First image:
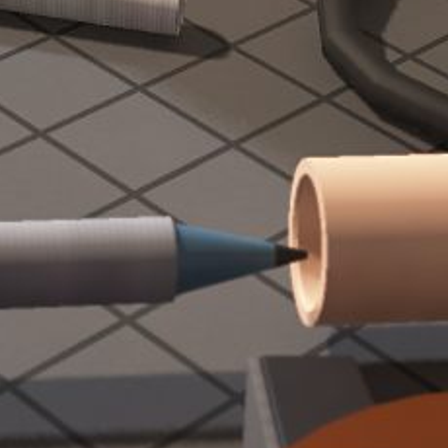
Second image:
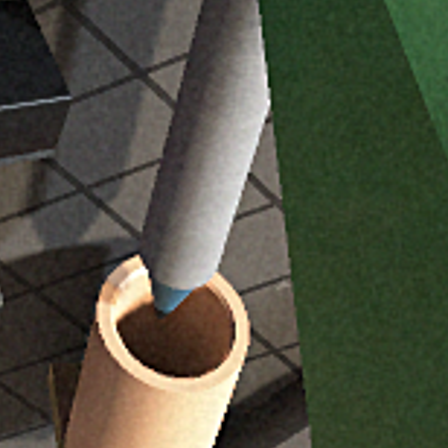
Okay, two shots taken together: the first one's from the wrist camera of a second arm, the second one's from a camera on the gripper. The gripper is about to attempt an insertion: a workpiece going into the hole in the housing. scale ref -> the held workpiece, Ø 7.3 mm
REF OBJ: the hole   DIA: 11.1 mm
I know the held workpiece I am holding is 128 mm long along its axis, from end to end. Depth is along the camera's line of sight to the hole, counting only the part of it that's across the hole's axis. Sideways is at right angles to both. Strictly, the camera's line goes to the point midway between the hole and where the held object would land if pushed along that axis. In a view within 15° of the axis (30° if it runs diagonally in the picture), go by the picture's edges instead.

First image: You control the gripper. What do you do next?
It's lined up and straight, so guide it straight in.
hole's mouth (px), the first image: (306, 242)
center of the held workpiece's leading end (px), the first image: (307, 254)
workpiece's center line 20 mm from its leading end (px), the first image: (75, 263)
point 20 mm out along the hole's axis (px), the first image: (76, 250)
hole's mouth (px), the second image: (172, 320)
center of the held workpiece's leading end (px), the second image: (160, 316)
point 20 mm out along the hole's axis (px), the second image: (205, 211)
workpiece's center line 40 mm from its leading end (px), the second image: (229, 77)
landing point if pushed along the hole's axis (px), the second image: (159, 317)
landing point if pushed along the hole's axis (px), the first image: (308, 254)
